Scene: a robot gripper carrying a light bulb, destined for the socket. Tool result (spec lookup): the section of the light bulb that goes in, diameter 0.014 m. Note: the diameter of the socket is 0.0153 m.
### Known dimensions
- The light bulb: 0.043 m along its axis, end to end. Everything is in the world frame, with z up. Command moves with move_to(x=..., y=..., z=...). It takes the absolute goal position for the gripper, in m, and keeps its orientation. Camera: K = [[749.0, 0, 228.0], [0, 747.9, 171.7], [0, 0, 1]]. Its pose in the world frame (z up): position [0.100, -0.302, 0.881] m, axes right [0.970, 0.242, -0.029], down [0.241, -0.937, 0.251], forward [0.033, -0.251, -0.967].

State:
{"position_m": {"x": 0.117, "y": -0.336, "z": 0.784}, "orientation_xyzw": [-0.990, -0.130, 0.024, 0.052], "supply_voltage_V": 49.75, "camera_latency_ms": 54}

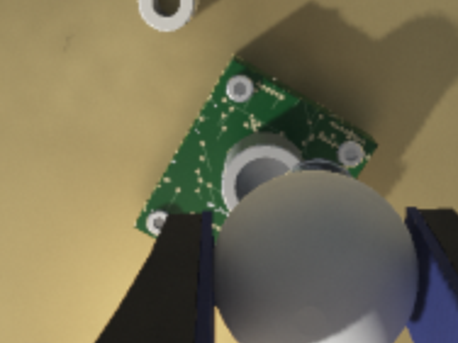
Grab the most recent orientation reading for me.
[-0.990, -0.130, 0.024, 0.052]
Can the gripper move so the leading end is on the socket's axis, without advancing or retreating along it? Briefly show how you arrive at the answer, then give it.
Now at {"x": 0.117, "y": -0.336, "z": 0.784}
Move by {"x": -0.004, "y": -0.016, "z": 0.000}
x: 0.117 - 0.004 = 0.113
y: -0.336 - 0.016 = -0.352
z: 0.784 + 0.000 = 0.784
Final answer: move_to(x=0.113, y=-0.352, z=0.784)
